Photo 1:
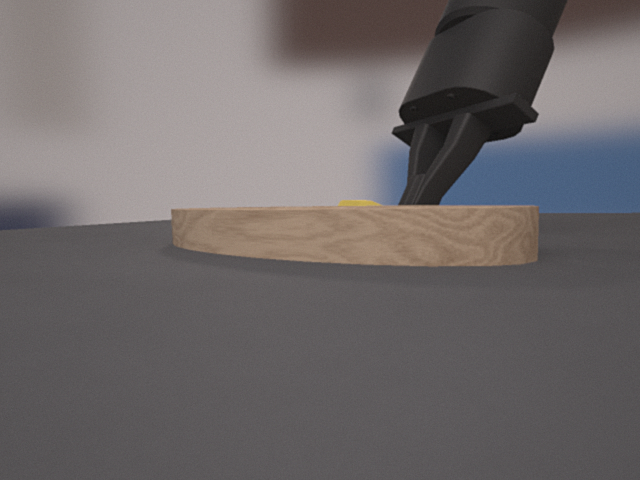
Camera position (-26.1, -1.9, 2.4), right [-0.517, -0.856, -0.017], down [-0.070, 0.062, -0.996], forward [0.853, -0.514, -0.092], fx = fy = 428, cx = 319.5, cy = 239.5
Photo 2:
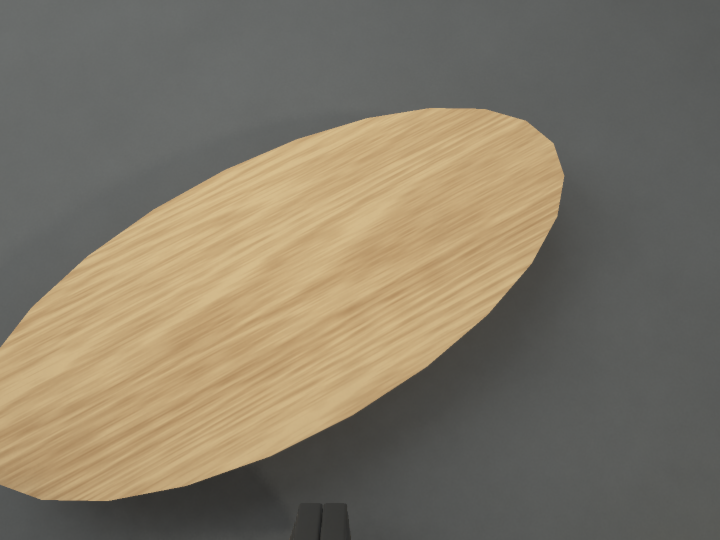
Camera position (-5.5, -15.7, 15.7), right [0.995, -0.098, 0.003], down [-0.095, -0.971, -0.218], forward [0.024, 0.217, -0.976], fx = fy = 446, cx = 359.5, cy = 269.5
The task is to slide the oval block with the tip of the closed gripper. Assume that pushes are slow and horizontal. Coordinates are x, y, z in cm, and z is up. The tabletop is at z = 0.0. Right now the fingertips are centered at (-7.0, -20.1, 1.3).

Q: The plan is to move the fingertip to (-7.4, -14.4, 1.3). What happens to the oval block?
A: It slides along with almost no turn.
